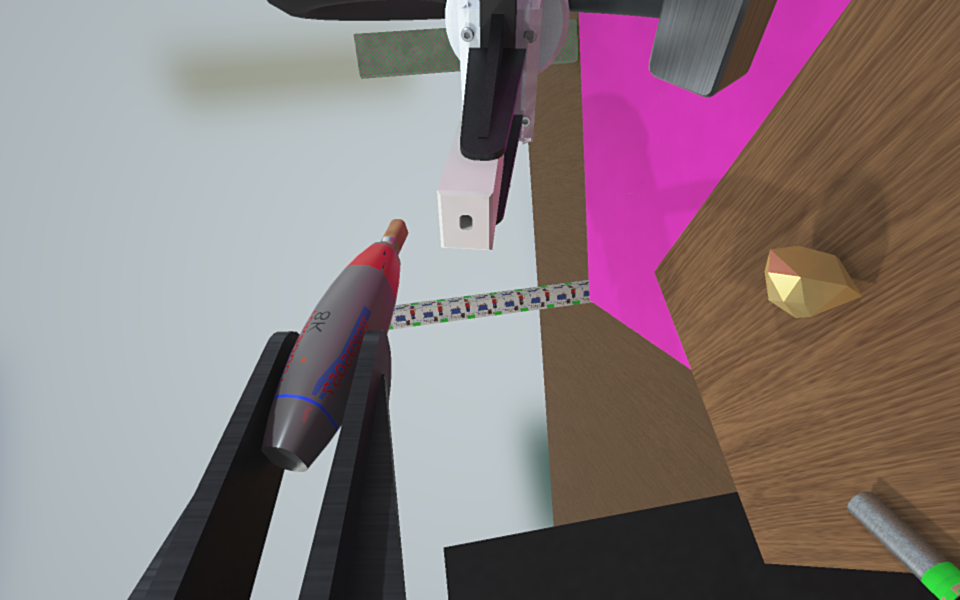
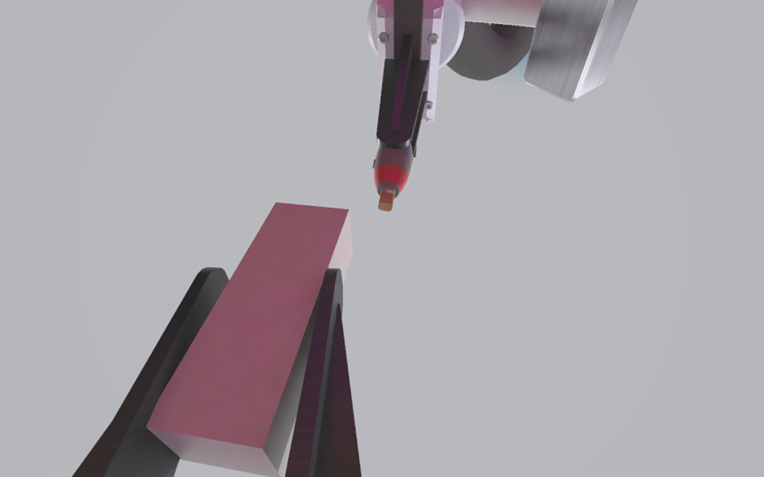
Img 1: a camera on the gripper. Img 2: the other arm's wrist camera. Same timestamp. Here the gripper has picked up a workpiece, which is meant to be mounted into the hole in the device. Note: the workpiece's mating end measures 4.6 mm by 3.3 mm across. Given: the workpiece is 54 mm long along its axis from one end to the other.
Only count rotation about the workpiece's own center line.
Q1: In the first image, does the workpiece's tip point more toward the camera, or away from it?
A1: Away
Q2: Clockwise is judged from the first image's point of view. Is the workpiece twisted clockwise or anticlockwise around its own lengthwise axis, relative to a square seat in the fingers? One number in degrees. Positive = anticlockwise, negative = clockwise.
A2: 10
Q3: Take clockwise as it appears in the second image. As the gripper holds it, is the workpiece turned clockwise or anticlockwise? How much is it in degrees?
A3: Clockwise, 10°
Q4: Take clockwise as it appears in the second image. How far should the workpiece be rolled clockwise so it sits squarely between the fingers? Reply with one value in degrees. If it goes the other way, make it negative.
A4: -10
